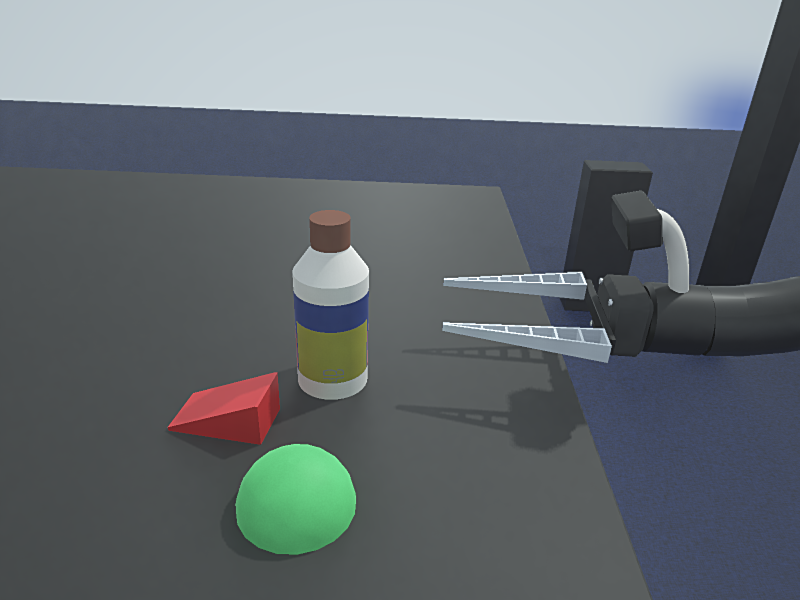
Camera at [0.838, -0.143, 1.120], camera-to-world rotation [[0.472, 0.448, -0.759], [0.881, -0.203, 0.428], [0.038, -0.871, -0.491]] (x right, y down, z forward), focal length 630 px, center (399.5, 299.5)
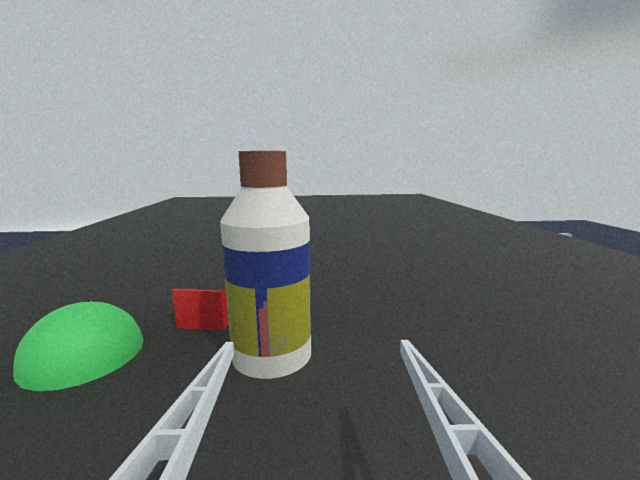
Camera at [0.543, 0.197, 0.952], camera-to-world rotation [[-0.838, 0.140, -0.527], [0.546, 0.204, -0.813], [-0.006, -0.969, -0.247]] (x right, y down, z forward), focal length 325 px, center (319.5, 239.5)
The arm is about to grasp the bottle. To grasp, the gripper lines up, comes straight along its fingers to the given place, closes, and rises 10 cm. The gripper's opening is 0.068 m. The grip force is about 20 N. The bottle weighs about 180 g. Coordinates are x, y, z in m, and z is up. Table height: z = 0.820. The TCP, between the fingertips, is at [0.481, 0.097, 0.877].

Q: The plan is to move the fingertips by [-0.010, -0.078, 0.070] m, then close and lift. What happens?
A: It slips out as the fingers close.
